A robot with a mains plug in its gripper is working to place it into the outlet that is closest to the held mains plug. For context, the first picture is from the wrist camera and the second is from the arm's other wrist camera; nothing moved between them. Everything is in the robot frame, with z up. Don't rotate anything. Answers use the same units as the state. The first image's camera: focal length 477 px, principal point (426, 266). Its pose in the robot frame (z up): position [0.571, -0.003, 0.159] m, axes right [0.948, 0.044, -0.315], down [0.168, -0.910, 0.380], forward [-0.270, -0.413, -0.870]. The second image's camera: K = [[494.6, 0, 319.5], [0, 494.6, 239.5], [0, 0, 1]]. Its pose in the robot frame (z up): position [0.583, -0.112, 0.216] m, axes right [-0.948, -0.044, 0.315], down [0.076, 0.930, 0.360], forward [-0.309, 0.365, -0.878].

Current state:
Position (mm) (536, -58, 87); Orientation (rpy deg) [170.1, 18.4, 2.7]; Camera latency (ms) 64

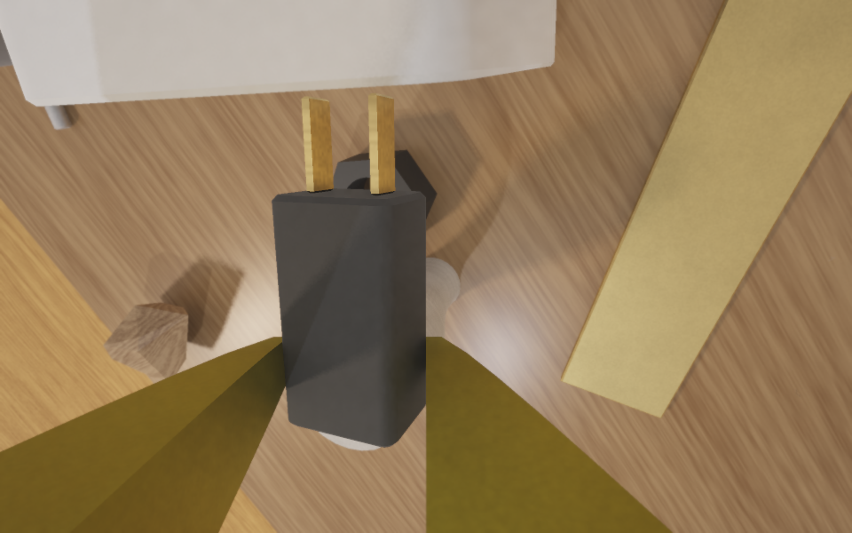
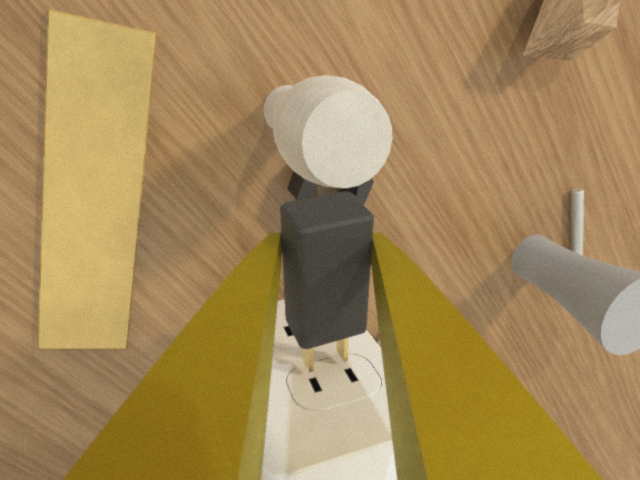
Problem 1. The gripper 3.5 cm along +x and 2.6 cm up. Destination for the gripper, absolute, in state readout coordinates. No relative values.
(571, -58, 113)
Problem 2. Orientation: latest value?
[170.1, 18.4, 2.7]
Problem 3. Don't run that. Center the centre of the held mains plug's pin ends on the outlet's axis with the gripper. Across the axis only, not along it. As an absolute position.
(536, -58, 95)
